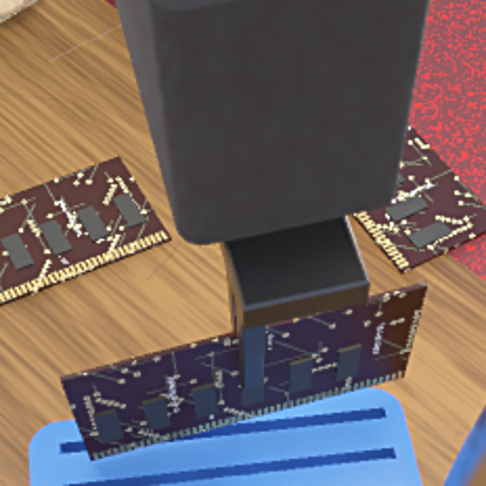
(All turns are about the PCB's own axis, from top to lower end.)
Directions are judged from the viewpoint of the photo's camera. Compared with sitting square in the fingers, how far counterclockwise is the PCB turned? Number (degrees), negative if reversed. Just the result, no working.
+3

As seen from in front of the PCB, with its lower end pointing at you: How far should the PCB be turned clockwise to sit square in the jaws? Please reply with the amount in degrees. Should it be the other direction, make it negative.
-3

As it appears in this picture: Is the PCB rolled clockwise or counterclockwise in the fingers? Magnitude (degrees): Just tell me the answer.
Counterclockwise, 3°
